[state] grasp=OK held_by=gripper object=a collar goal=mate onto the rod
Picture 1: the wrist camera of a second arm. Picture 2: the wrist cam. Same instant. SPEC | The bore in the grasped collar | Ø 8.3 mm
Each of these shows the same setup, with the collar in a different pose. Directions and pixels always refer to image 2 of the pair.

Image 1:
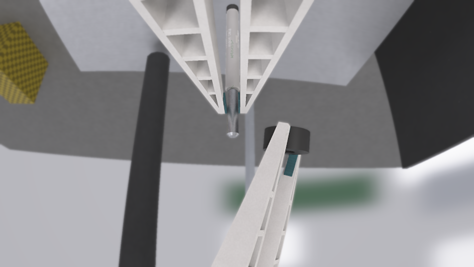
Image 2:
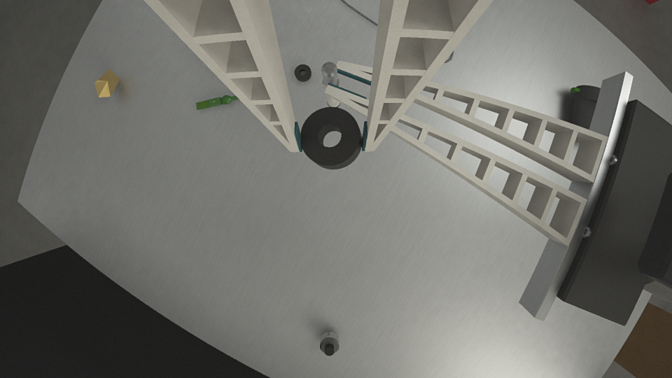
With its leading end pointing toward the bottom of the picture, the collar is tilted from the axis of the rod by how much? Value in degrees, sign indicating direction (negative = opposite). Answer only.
11

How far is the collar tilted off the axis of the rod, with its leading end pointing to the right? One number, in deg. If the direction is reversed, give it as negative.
8

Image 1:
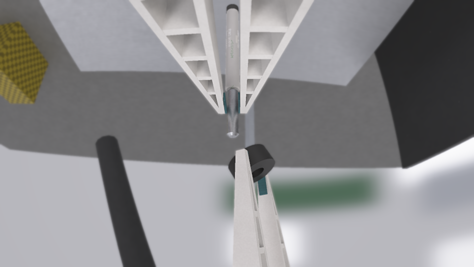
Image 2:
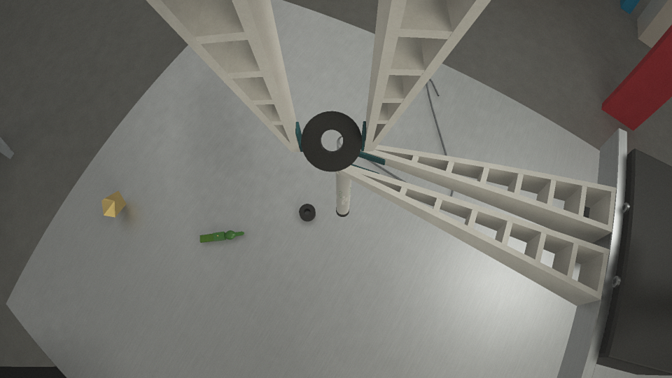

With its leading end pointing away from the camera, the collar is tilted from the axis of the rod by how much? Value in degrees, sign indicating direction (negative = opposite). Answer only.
31

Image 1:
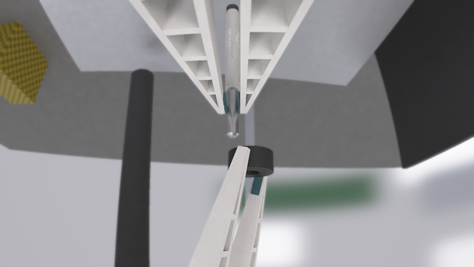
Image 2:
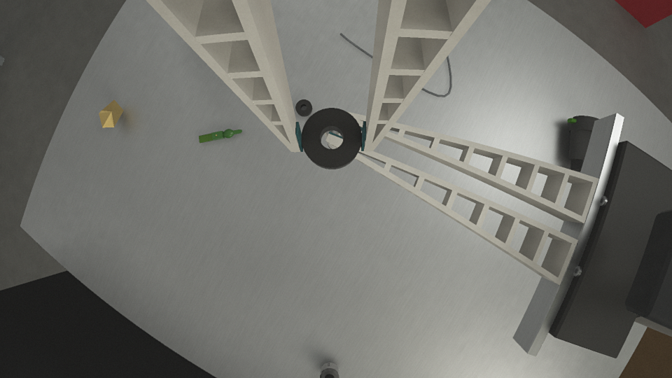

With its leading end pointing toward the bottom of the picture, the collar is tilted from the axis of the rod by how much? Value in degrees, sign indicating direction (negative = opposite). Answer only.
2

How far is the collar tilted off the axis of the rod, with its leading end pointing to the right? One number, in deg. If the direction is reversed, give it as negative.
-1
